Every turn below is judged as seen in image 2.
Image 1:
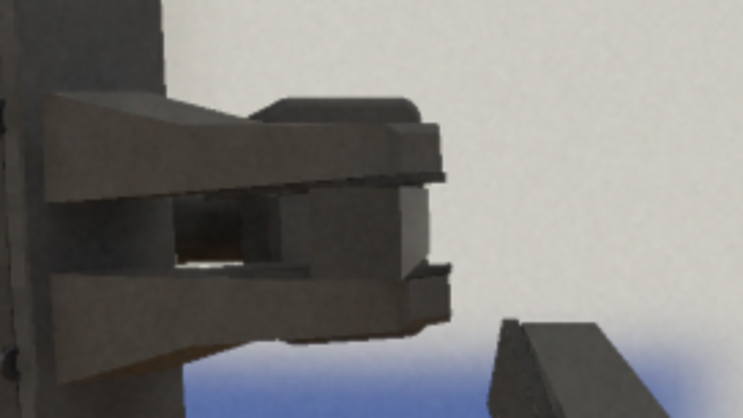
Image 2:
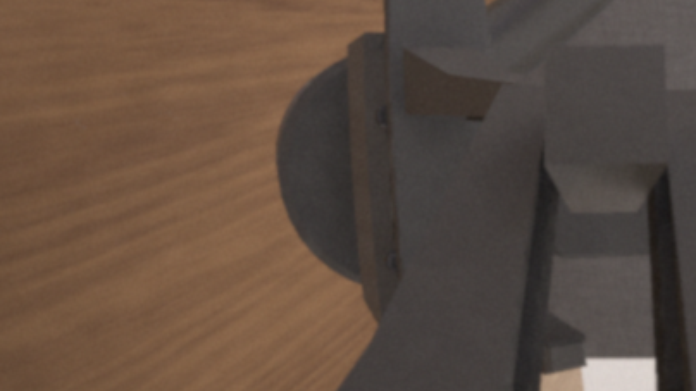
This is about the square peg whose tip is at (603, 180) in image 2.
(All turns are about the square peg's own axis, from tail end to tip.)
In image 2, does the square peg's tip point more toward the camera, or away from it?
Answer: Away

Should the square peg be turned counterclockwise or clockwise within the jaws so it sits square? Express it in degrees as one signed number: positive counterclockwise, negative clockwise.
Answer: -2.5

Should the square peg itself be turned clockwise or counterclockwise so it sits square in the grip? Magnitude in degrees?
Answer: Clockwise, 2.5 degrees
